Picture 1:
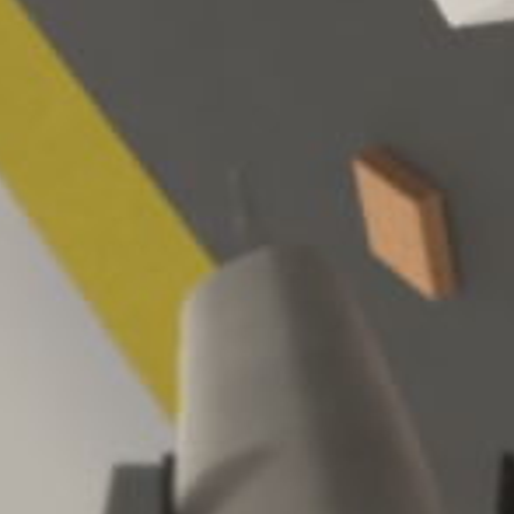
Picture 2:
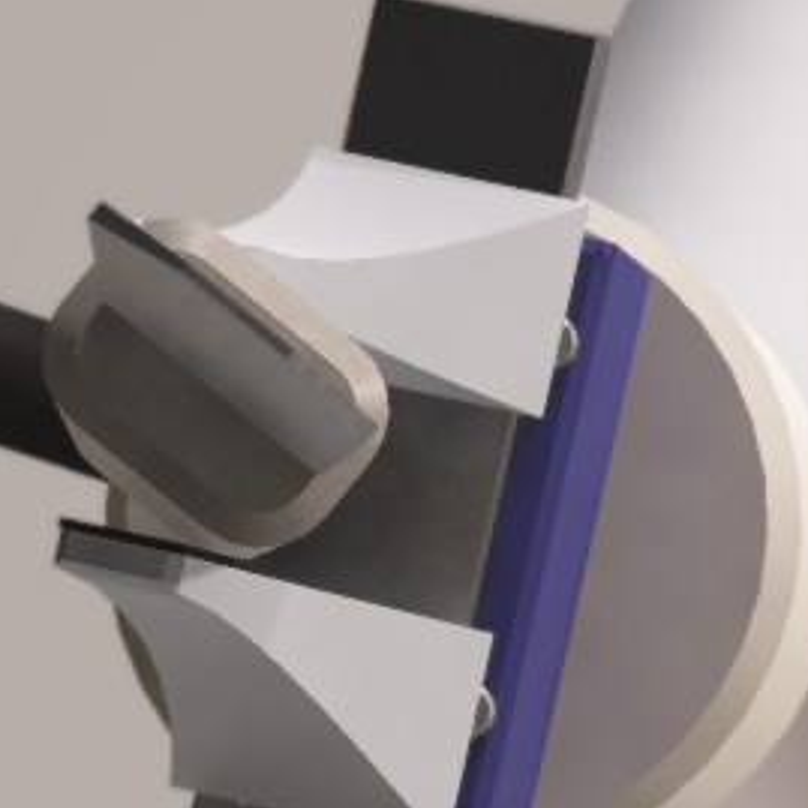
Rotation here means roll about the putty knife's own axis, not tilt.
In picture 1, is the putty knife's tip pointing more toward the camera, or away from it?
Away
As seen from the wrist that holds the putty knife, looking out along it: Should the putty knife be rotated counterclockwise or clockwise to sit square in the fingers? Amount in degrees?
Clockwise, 26°
